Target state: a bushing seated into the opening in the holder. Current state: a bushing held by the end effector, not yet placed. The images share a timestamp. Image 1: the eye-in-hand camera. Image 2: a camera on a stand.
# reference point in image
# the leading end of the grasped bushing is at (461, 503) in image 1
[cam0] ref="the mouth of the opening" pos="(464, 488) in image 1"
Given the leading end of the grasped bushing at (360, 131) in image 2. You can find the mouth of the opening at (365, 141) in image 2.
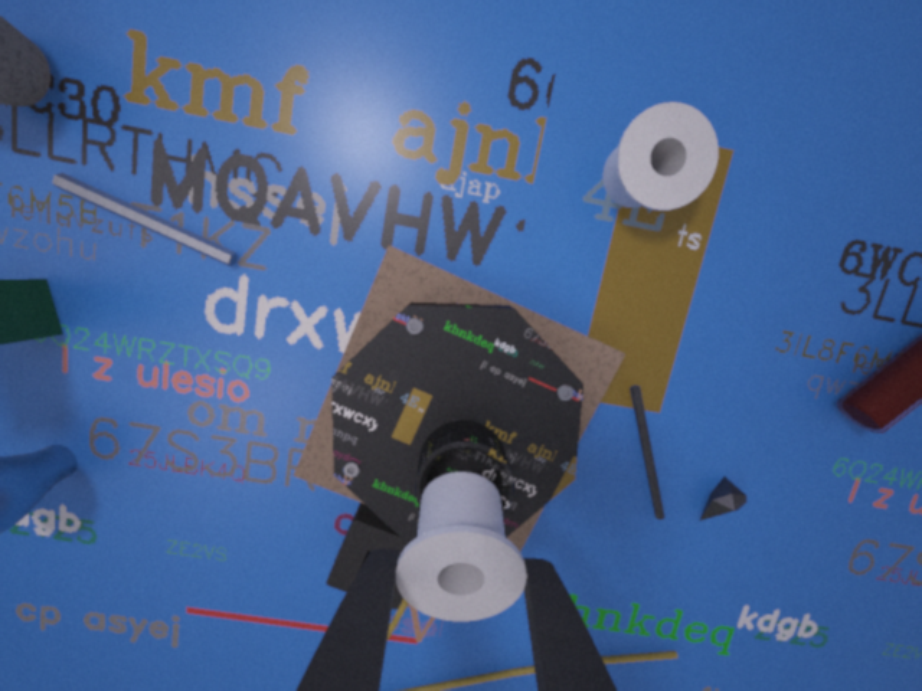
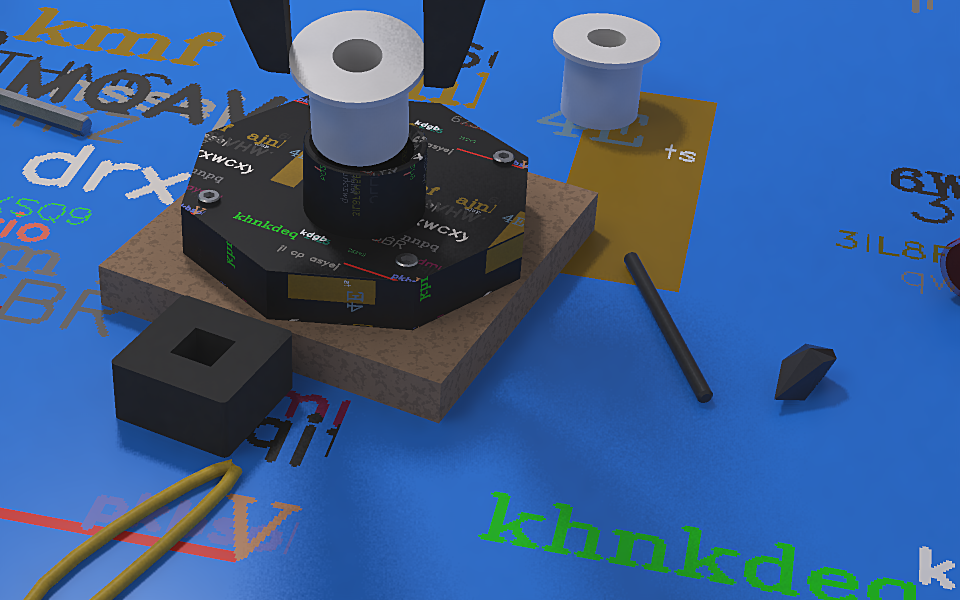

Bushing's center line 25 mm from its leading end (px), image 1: (461, 573)
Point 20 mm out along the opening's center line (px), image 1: (467, 525)
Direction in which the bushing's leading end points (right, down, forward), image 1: [0.00, -0.41, 0.91]
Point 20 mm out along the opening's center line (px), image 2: (367, 74)
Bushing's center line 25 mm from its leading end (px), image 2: (357, 60)
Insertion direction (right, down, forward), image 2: [-0.06, 0.81, 0.58]
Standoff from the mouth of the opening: 4.3 mm
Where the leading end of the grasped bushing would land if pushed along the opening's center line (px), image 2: (360, 145)
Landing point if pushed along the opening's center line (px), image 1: (460, 496)

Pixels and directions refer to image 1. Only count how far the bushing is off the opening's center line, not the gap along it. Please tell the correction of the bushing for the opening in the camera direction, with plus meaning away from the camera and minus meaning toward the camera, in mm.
-2.5 mm

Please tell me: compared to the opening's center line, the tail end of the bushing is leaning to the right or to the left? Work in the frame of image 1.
Left

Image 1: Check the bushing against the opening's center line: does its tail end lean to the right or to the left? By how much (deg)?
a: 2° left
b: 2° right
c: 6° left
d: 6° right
a

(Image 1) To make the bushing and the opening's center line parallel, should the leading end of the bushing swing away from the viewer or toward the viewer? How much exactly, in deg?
Away, 14°

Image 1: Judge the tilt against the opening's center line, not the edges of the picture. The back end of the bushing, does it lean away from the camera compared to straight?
Yes

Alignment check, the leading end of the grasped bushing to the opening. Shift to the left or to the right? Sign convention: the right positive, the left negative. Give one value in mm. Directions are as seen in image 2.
1.5

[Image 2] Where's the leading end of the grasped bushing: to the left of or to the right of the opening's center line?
Left
